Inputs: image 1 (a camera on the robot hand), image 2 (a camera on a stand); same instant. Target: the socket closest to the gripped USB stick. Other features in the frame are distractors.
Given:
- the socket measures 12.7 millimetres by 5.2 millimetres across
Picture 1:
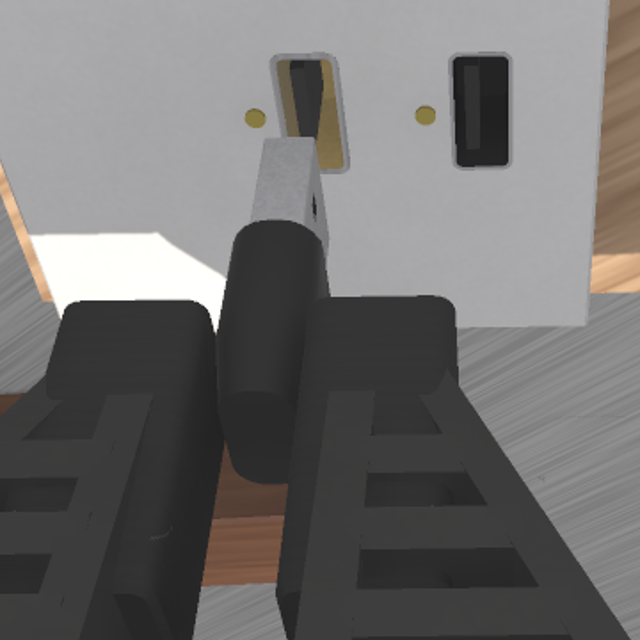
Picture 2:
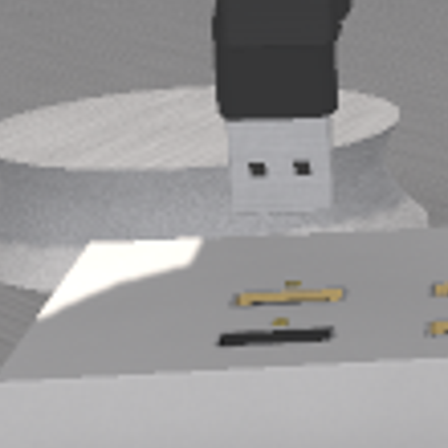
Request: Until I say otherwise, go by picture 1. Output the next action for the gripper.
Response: It's lined up and straight, so slide it straight in.
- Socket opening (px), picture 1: [311, 116]
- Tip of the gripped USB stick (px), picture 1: [298, 189]
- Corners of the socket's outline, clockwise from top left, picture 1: [275, 59], [331, 58], [344, 168], [293, 169]
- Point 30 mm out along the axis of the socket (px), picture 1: [281, 338]
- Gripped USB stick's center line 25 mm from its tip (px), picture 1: [269, 393]
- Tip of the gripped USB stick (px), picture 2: [284, 209]
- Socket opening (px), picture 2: [289, 297]
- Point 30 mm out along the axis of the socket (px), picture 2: [275, 58]
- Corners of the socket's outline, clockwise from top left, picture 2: [238, 294], [343, 289], [340, 300], [233, 306]
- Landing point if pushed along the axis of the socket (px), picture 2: [289, 296]
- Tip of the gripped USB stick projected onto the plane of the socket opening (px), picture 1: [308, 116]
